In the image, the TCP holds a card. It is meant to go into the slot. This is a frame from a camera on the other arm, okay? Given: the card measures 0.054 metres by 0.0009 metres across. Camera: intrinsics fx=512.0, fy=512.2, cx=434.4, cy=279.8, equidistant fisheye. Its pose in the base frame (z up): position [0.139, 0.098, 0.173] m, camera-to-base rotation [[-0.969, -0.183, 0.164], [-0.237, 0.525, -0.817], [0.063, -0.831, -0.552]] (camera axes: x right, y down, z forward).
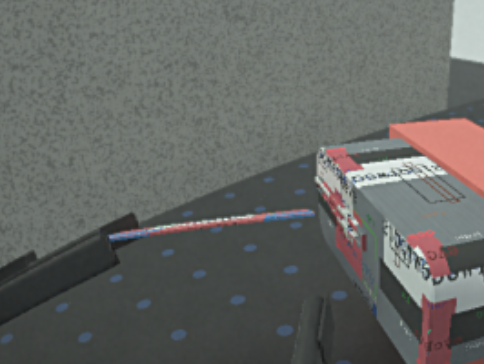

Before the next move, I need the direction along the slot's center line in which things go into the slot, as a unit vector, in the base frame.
[-0.75, -0.66, 0.00]
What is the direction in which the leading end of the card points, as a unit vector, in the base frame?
[-0.86, -0.52, 0.01]
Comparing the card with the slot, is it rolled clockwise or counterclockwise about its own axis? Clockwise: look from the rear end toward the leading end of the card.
Counterclockwise
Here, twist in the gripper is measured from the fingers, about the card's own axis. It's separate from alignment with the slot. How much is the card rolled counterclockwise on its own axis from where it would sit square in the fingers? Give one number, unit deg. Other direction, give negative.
+6
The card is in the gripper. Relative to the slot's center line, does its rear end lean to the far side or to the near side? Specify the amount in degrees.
9 degrees to the far side
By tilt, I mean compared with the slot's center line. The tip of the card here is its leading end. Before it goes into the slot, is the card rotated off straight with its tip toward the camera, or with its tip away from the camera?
It's rotated with its tip toward the camera.
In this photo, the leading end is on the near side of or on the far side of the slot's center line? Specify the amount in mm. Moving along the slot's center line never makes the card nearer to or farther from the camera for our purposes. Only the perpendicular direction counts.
Unclear from this view: somewhere between 10.0 mm to the near side and 2.0 mm to the far side. I'd look again from closer, or from another side.
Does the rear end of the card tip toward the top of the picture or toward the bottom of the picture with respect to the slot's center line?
Up
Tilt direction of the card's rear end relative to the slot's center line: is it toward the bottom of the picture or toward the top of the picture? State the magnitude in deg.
4 degrees up
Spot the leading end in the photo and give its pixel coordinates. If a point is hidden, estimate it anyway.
(311, 211)
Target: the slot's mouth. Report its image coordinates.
(335, 209)
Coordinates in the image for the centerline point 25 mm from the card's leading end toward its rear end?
(248, 218)
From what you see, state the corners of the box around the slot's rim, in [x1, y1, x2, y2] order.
[317, 182, 359, 244]
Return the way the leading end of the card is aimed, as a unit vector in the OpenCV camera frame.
[0.95, -0.12, 0.28]
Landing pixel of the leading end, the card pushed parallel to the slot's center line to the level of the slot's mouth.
(337, 207)
